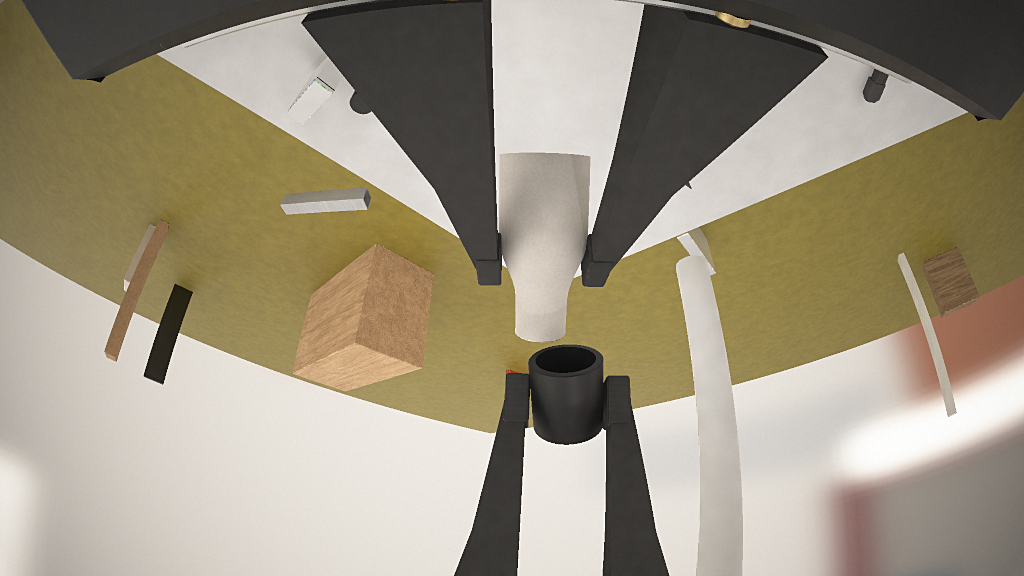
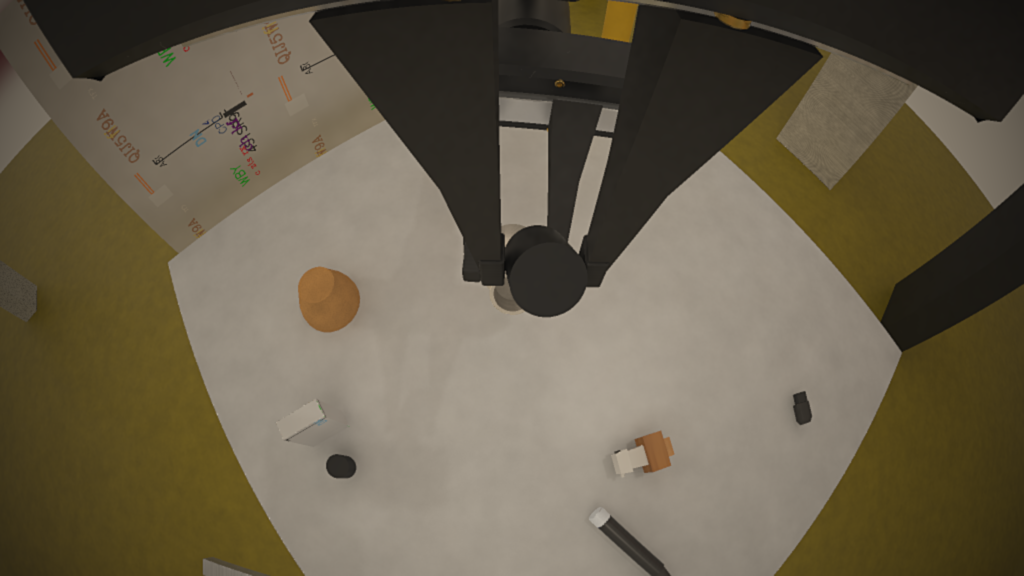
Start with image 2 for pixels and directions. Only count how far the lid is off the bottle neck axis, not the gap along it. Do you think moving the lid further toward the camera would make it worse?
Yes

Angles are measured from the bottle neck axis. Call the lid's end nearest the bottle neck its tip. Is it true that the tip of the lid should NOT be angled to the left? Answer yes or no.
yes

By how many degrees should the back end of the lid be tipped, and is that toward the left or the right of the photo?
6°, toward the left.

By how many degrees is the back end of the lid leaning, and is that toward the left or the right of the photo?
6°, toward the right.

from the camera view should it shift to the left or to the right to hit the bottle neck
to the left

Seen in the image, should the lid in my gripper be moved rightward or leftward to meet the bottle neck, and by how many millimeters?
Leftward, 9.6 mm

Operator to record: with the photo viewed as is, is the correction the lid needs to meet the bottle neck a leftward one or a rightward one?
Leftward
